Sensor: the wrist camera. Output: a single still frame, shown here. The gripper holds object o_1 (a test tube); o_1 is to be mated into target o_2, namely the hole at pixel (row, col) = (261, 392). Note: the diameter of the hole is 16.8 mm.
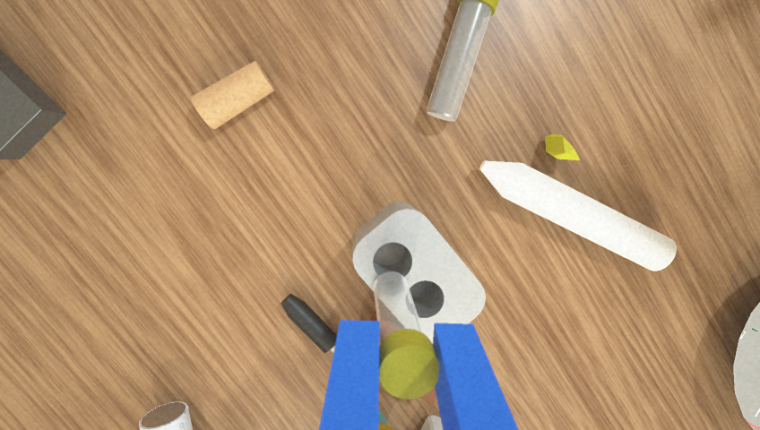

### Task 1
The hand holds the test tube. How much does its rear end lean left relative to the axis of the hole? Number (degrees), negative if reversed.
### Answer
2

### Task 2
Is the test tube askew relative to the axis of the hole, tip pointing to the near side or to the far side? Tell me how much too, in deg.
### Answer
Near side, 6°

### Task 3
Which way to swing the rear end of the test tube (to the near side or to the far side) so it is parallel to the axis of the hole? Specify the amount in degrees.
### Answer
Near side, 6°

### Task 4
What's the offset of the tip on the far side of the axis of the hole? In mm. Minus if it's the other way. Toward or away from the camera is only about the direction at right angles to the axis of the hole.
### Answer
9.2

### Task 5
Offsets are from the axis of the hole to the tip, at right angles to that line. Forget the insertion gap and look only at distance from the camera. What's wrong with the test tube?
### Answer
Too far from the camera.

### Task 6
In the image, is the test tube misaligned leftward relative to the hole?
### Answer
Yes

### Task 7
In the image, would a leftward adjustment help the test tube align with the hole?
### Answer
No
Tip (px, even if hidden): (390, 286)
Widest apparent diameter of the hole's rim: 40 px
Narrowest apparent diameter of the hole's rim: 38 px
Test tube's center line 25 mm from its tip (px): (397, 315)
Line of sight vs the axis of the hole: 15°
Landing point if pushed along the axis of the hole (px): (390, 285)
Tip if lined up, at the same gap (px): (393, 263)
